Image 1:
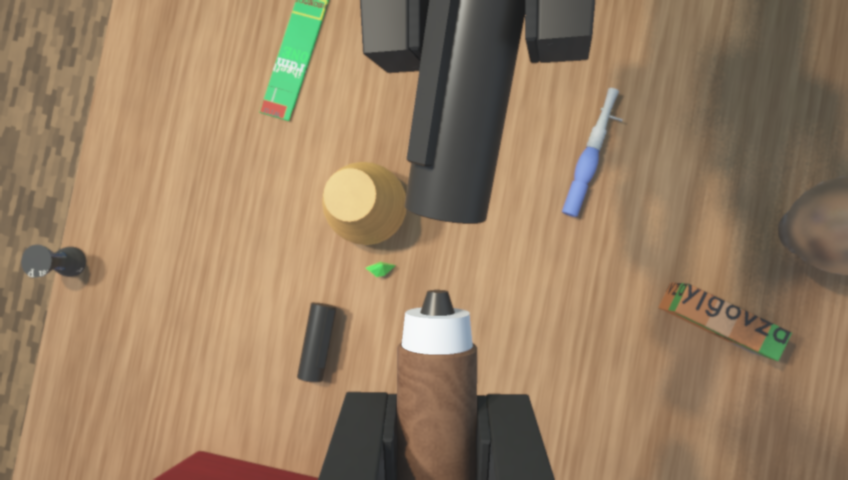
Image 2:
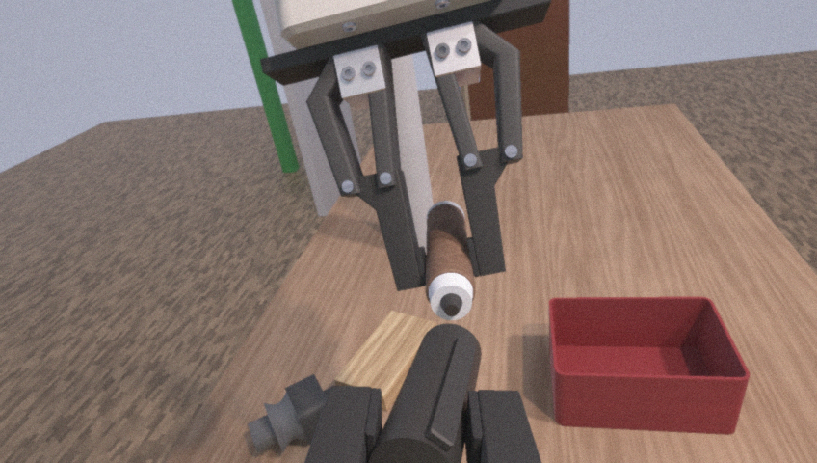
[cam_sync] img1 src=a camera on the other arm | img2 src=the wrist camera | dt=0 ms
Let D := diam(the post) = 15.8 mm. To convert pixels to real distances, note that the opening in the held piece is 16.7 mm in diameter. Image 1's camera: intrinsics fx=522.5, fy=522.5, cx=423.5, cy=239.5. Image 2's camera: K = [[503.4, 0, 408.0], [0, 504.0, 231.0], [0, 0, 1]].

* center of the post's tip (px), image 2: (451, 310)
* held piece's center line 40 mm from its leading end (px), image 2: (424, 434)
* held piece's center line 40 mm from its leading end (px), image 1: (476, 26)
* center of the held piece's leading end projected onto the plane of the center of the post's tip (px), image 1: (444, 289)
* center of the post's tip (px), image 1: (437, 291)

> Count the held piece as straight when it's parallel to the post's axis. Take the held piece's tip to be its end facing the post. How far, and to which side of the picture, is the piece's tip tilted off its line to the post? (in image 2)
10° to the right

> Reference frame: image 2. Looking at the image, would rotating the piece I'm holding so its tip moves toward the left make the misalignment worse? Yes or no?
No

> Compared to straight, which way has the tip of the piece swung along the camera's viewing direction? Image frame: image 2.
Away from the camera

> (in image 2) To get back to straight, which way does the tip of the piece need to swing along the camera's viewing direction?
Toward the camera
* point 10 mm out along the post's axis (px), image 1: (438, 246)
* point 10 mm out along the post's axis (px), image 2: (453, 328)
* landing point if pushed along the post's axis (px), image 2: (448, 319)
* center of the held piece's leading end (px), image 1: (445, 213)
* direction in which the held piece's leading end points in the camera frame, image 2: [0.23, -0.26, 0.94]
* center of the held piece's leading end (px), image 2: (450, 351)

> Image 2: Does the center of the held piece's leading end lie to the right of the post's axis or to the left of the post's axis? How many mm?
left, 1.1 mm

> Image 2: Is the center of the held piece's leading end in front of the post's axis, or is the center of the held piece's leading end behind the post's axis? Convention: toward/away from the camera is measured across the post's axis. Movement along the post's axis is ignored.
behind

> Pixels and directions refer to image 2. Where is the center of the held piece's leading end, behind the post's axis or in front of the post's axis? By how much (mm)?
behind, 3.3 mm
